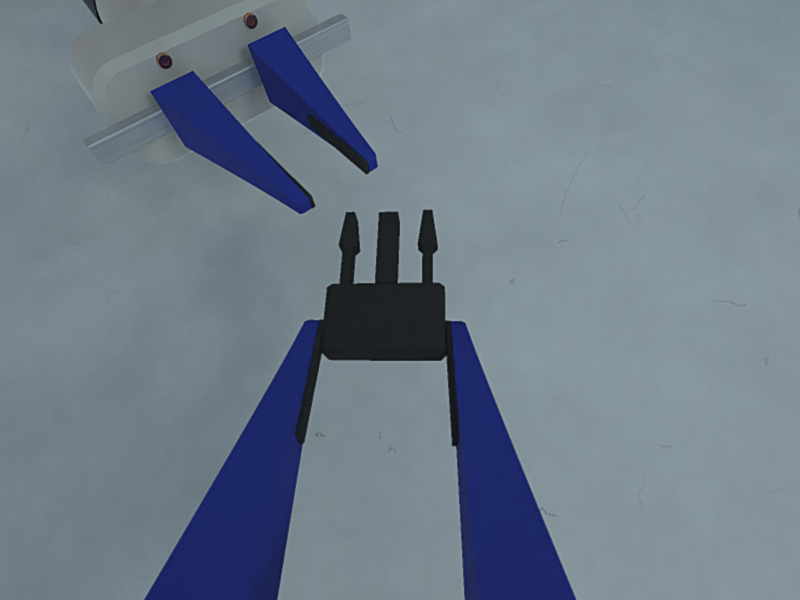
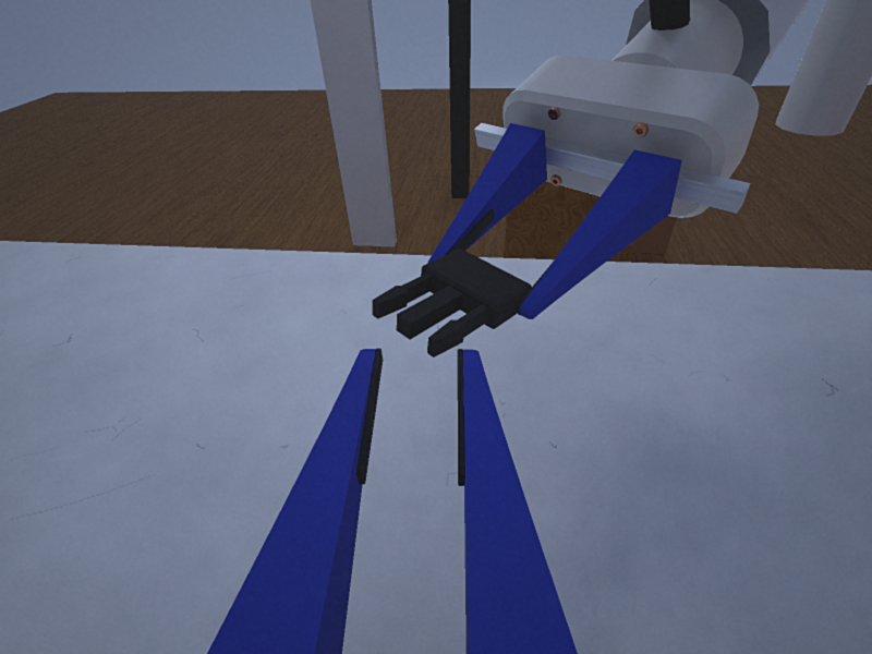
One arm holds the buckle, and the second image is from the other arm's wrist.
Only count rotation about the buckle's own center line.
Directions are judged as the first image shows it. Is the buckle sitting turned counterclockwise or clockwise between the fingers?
counterclockwise
